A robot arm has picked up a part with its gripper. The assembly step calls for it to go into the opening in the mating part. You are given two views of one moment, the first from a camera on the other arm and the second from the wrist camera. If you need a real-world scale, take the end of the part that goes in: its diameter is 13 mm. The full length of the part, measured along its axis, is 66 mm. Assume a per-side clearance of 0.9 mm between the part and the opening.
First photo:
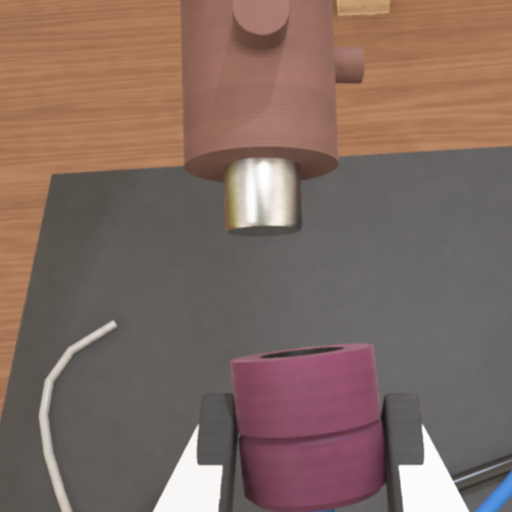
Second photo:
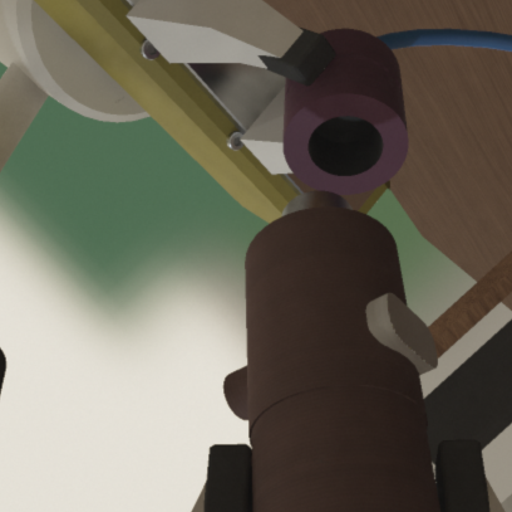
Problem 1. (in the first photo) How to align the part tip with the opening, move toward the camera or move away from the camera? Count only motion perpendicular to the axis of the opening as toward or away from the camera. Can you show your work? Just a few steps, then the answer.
The first photo: leading end at [264, 231], opening at [301, 352]
The second photo: leading end at [317, 215], opening at [345, 147]
Let g be the gap along the axis, d the offset away from the first photo's camera, and s the offset to the right in the first photo
s ≈ -4.2 mm
In the first photo it looks 20.9 mm out along the axis: 1.0 g + 0.07 d = 20.9
In the second photo it looks -5.5 mm across the axis (right is positive): 0.87 d + 0.49 s = -5.5
Solving: g = 21.2 mm, d = -4.0 mm
Answer: away
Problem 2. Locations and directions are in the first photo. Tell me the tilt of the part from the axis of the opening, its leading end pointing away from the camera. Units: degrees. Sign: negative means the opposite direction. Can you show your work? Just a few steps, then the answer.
Leading end at [264, 231]
30 mm back along its center line: [258, 59]
If it were straight, that would be at [245, 57]
The difference has a component of 2.3 px away from the camera
At about 2.16 px/mm, that's 2.3 / 2.16 = 1.1 mm
Its rear end leans asin(1.1 / 30) = 2° that way, so its leading end points toward the camera
Answer: -2
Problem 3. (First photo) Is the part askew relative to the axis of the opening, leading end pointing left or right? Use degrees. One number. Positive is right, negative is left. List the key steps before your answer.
Leading end at [264, 231]
30 mm back along its center line: [258, 59]
If it were straight, that would be at [245, 57]
The difference has a component of 12.8 px right
At about 5.83 px/mm, that's 12.8 / 5.83 = 2.2 mm
Its rear end leans asin(2.2 / 30) = 4° that way, so its leading end points left
Answer: -4
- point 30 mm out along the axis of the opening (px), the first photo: [283, 182]
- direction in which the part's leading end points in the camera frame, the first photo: [0.04, 1.00, -0.09]
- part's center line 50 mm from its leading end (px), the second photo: [342, 468]
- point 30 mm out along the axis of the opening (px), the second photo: [349, 256]
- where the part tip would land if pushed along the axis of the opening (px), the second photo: [317, 141]
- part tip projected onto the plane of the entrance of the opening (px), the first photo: [277, 356]
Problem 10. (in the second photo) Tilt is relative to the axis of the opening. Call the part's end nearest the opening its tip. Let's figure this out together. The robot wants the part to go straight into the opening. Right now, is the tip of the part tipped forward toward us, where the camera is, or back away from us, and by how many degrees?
Forward toward us, 3 degrees.
